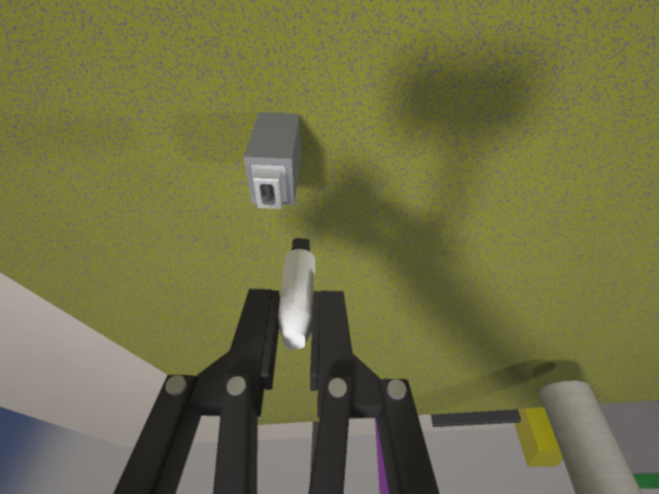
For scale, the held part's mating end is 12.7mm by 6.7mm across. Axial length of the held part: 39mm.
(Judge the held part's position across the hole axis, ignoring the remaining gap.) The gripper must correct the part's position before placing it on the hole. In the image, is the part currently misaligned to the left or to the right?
To the right

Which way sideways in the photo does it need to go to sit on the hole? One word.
left

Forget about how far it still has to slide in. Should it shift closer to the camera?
No

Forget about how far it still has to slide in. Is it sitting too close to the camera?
Yes

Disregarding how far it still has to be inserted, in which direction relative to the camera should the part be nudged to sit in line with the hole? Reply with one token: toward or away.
away
